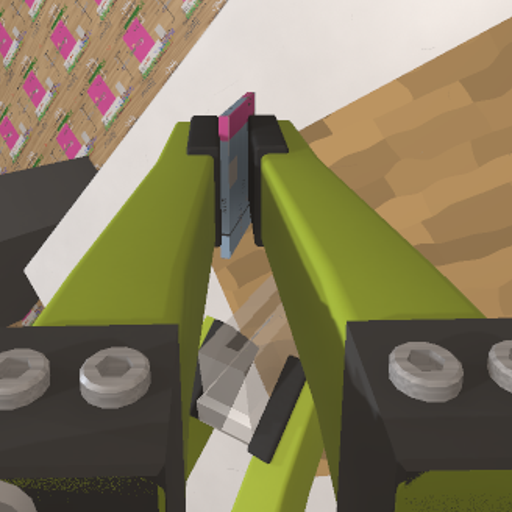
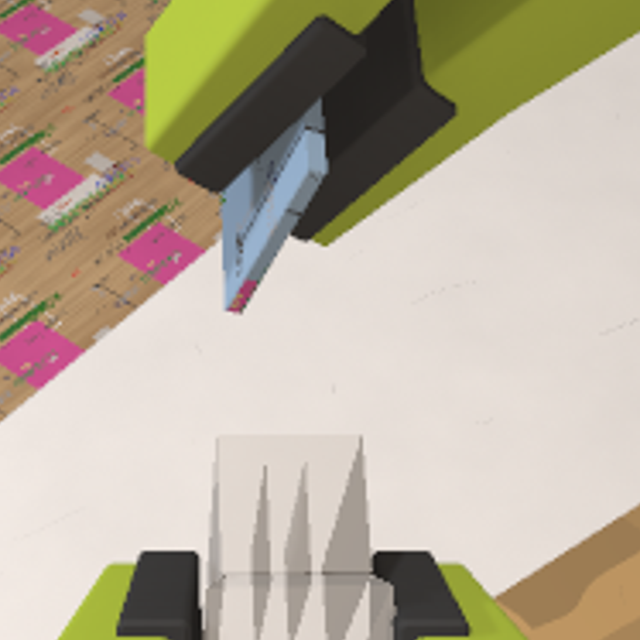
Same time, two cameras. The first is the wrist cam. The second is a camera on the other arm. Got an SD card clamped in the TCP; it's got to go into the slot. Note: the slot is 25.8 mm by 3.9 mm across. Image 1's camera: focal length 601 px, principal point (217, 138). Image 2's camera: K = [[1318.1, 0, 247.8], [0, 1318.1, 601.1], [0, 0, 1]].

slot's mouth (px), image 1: (259, 318)
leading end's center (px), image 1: (239, 235)
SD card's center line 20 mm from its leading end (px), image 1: (238, 154)
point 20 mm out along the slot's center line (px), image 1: (253, 253)
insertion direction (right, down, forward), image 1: [0.10, 0.92, 0.38]
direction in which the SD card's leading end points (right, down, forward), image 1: [0.02, 0.96, 0.29]
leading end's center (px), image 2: (272, 247)
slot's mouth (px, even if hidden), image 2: (275, 509)
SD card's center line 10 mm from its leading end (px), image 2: (268, 178)
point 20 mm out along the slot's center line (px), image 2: (267, 343)
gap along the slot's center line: 28.7 mm
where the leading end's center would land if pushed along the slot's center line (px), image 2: (284, 487)
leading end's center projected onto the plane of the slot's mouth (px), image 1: (249, 332)
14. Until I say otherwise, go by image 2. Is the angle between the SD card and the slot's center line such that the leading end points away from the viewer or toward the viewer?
toward
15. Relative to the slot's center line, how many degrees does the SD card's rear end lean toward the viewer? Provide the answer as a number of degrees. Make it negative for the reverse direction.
-7.6
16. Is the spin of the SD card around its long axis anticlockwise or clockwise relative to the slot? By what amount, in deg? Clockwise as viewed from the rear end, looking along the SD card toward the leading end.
19.0° anticlockwise
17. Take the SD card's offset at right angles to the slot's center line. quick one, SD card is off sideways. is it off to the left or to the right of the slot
to the right
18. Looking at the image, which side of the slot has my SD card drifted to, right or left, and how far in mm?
Right, 1.1 mm
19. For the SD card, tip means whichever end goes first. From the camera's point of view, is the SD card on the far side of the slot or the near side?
The near side
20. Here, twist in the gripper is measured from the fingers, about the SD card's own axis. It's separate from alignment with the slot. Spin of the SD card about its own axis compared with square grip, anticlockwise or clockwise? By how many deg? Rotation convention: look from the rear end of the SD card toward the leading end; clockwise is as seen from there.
17.0° clockwise
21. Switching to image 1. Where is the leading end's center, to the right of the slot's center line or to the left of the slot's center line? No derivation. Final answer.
left
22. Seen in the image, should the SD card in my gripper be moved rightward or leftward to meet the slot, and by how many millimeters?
Rightward, 2.9 mm
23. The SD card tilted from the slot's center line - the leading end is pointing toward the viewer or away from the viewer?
toward
